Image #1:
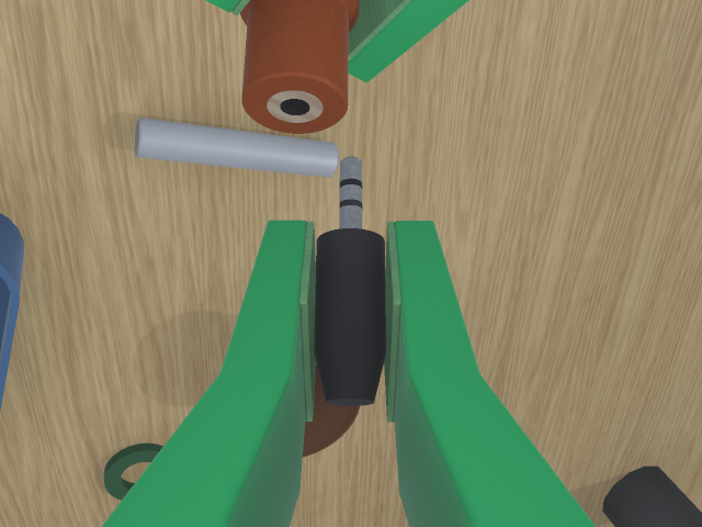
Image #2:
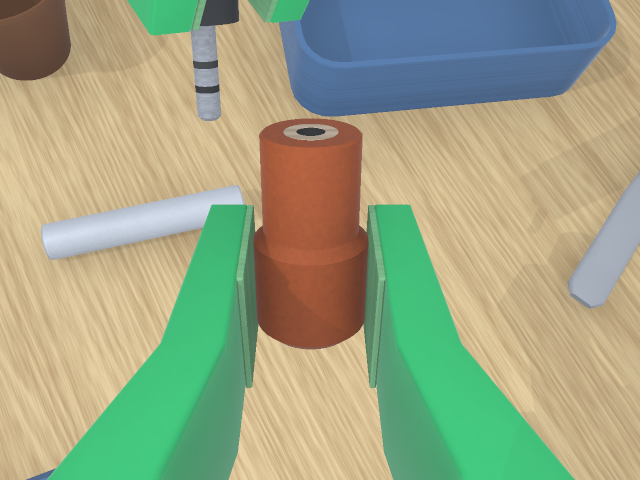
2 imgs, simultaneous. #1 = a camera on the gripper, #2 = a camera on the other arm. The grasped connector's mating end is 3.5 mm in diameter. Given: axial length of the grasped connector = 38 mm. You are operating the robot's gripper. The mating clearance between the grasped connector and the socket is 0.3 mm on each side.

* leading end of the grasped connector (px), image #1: [351, 160]
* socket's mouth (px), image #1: [295, 107]
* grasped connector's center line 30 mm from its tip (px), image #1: [350, 345]
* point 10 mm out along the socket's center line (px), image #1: [292, 171]
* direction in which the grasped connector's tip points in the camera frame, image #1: [0.01, -0.93, 0.36]
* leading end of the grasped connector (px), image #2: [209, 118]
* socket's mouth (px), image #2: [310, 131]
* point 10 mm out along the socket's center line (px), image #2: [310, 59]
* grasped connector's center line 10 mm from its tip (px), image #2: [204, 50]
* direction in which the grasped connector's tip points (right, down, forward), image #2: [0.00, 0.89, 0.45]
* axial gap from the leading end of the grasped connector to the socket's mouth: 0.2 mm
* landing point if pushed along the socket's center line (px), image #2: [209, 119]
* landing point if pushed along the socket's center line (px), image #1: [351, 159]
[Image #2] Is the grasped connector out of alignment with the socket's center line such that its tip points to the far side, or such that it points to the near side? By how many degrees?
0.0°
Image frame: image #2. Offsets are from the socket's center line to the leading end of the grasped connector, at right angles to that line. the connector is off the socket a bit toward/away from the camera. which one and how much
away, 7.5 mm
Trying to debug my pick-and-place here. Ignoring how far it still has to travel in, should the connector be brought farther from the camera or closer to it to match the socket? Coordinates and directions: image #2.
Closer
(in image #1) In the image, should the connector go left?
Yes
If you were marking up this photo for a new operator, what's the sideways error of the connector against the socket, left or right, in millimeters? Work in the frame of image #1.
Right, 8.4 mm
